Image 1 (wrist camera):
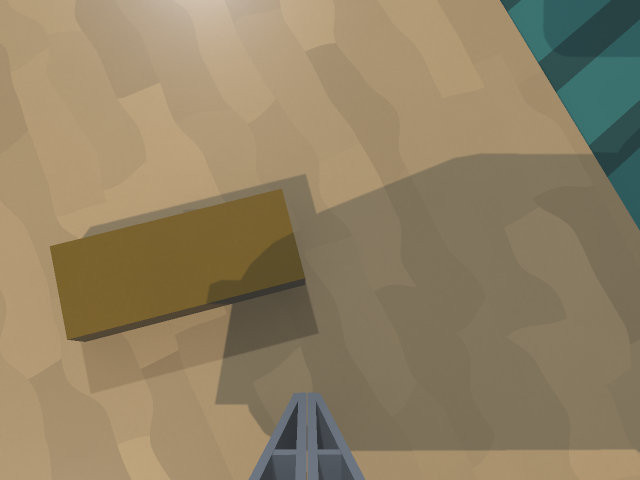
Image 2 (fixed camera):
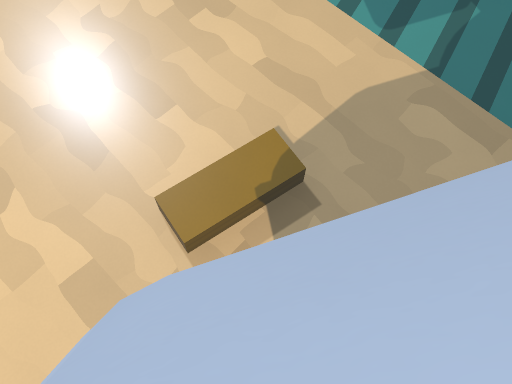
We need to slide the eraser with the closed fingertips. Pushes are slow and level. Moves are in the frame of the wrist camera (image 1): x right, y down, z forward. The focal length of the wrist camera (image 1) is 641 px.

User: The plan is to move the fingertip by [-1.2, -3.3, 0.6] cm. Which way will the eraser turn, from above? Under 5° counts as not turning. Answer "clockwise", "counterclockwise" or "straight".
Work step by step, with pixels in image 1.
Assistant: The push goes from [306, 423] to [252, 264].
In image 1, it goes mostly up.
The center of mass is at [182, 266].
The push's line passes right of the center of mass.
Pushing up, right of the center of mass, turns it counterclockwise.
Answer: counterclockwise
